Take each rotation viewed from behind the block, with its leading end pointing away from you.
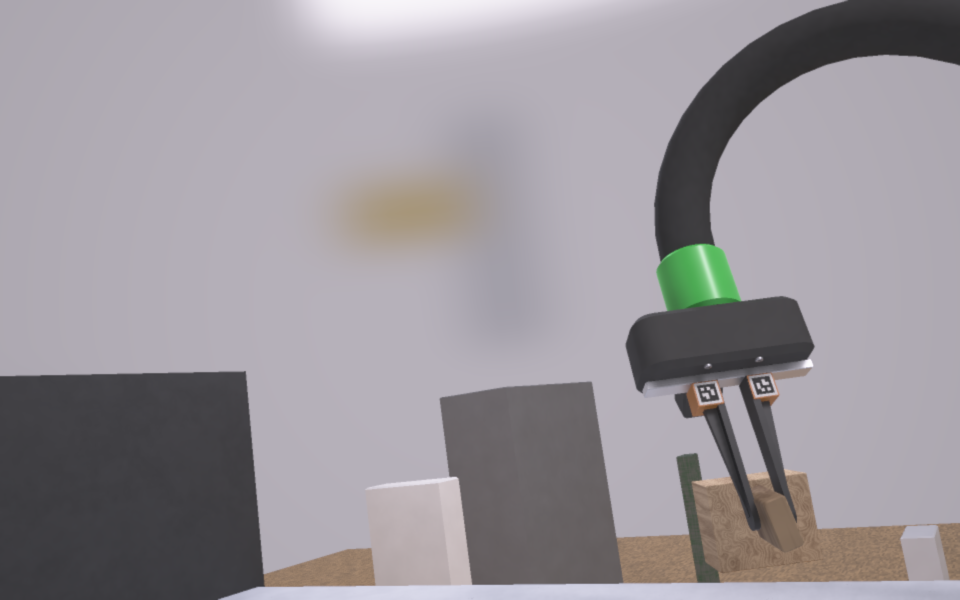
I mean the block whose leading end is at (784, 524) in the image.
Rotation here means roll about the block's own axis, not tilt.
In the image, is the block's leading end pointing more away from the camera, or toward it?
toward
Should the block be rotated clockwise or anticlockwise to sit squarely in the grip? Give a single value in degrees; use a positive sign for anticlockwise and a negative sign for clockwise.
15
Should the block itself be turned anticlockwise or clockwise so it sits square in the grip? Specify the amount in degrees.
15 degrees anticlockwise
